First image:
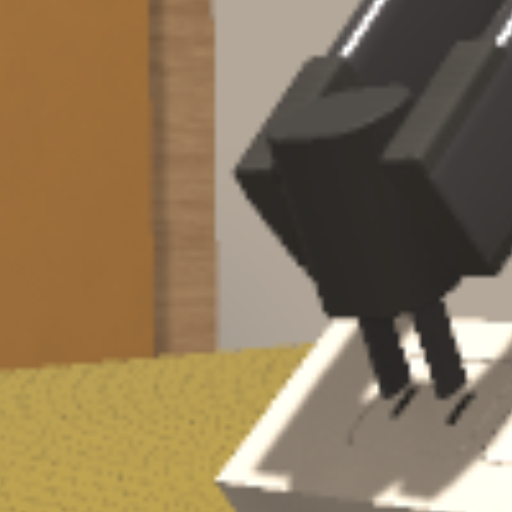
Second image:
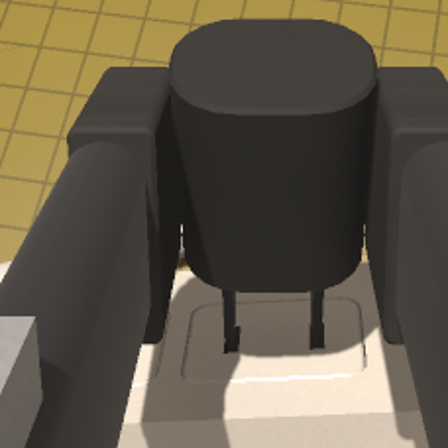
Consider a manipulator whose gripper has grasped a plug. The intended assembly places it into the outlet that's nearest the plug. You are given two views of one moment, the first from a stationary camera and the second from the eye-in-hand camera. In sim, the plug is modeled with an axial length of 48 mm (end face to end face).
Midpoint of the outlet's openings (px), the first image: (432, 405)
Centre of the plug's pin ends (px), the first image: (426, 392)
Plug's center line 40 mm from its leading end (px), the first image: (352, 160)
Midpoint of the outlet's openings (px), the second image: (274, 337)
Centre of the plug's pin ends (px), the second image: (273, 323)
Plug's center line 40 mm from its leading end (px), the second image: (273, 114)
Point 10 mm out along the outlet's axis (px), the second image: (269, 279)
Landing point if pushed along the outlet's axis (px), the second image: (274, 338)
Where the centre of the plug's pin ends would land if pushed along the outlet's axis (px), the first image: (432, 403)
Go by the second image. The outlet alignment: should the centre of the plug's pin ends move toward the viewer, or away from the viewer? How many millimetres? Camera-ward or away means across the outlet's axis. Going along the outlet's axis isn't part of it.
Away, 0.3 mm
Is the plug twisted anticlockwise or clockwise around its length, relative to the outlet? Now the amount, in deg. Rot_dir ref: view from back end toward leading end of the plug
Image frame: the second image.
Anticlockwise, 1°
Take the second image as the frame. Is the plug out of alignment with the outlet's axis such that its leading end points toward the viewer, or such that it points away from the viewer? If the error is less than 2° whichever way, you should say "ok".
Away
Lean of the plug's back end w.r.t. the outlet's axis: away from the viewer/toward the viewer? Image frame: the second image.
Toward
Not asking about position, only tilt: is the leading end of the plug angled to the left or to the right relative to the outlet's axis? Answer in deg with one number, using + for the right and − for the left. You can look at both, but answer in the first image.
-12
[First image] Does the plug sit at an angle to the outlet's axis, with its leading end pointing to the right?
No
